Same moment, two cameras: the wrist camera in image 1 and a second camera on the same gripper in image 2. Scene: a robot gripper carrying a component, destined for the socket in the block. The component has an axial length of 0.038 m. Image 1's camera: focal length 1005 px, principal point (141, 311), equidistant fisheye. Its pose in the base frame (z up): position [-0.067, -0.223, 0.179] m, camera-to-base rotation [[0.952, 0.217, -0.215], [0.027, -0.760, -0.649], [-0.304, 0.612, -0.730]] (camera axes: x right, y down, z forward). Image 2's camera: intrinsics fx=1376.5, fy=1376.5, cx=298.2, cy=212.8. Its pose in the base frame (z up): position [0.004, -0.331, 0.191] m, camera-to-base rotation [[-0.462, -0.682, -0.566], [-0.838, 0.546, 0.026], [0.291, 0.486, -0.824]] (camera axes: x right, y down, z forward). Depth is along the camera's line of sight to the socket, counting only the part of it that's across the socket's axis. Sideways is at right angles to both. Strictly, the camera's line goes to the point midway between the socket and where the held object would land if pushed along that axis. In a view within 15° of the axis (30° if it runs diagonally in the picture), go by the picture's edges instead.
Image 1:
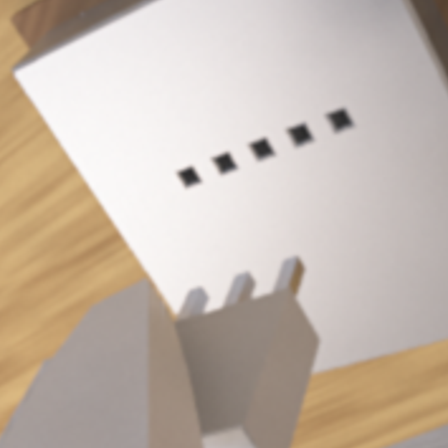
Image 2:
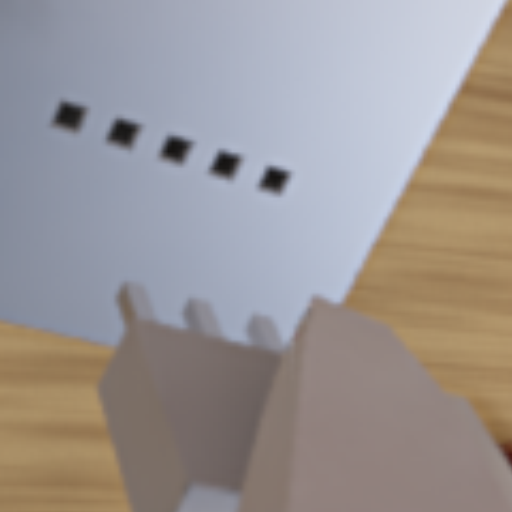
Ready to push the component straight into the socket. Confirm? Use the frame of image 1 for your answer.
Yes. It's lined up and straight, so push it straight in.
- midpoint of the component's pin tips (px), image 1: (199, 293)
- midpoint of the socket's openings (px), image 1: (261, 149)
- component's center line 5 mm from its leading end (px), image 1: (190, 314)
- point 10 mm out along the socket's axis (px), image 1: (249, 177)
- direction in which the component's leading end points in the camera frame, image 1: [0.31, -0.61, 0.73]
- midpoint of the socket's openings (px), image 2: (175, 150)
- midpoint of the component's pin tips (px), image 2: (257, 323)
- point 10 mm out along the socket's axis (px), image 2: (192, 183)
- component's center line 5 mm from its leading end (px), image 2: (269, 348)
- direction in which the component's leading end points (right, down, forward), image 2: [-0.29, -0.49, 0.82]
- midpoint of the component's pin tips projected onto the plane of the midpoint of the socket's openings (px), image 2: (174, 150)
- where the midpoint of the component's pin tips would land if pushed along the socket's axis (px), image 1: (262, 148)
